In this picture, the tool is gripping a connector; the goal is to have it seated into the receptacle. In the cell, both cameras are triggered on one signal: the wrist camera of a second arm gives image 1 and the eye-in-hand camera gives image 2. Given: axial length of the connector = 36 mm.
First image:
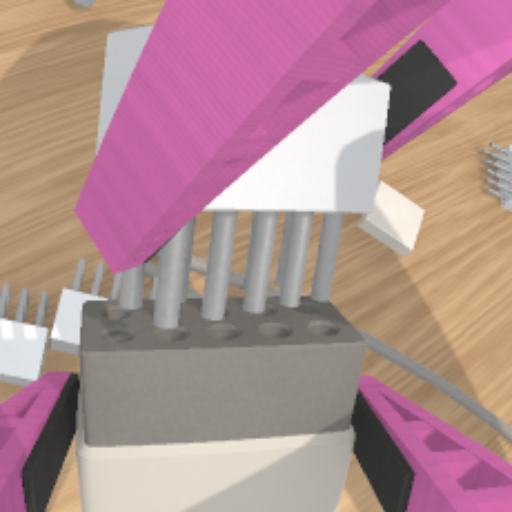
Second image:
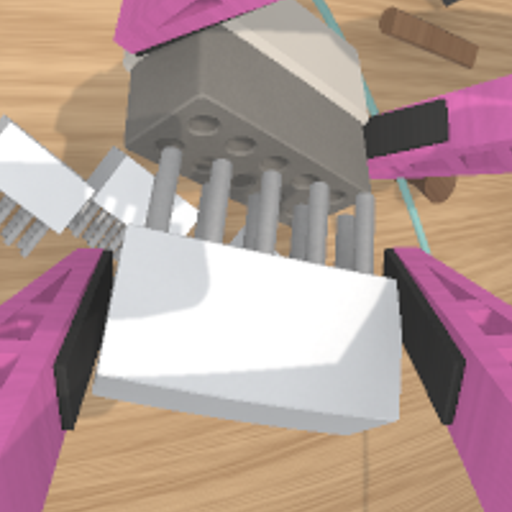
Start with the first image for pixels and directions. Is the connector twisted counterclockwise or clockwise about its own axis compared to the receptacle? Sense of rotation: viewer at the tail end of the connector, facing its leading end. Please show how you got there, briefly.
Across its leading end, its midline runs from [210, 291] to [260, 312]
Matched to the receptacle, that would run from [226, 291] to [243, 313]
So it's rolled about 31° counterclockwise
Answer: counterclockwise

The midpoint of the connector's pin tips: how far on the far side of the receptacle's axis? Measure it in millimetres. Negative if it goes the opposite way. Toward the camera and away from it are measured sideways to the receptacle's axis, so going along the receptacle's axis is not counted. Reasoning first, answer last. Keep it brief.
The first image: leading end at [234, 301], receptacle at [219, 320]
The second image: leading end at [264, 187], receptacle at [256, 174]
Let g be the gap along the axis, d the offset away from the first image's camera, and s the offset to the right in the first image
s ≈ 2.0 mm
In the first image it looks 2.9 mm out along the axis: 0.91 g + 0.41 d - 0.01 s = 2.9
In the second image it looks 1.2 mm across the axis (right is positive): -0.88 d - 0.48 s = 1.2
Solving: g = 4.3 mm, d = -2.5 mm
Answer: -2.5

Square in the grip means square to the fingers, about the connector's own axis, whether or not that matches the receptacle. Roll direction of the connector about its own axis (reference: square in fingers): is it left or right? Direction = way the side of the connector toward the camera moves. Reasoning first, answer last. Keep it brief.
Across its leading end, its midline runs from [210, 291] to [260, 312]
Square in the fingers, that would run from [204, 292] to [265, 311]
So it's rolled about 13° left
Answer: left

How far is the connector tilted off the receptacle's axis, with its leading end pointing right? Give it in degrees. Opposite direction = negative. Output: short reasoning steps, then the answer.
Leading end at [234, 301]
10 mm back along its center line: [243, 236]
If it were straight, that would be at [238, 237]
The difference has a component of 4.3 px right
At about 6.93 px/mm, that's 4.3 / 6.93 = 0.6 mm
Its tail end leans asin(0.6 / 10) = 3° that way, so its leading end points left
Answer: -3

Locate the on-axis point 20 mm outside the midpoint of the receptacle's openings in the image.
[227, 194]

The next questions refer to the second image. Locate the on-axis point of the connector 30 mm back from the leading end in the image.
[244, 368]

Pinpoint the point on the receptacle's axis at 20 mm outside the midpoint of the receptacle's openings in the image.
[260, 284]

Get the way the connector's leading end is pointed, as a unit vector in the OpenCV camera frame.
[0.13, -0.86, 0.50]

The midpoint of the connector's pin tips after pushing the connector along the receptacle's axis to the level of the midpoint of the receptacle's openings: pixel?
[263, 164]

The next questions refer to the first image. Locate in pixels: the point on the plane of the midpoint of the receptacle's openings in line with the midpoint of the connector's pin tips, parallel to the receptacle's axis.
[232, 327]
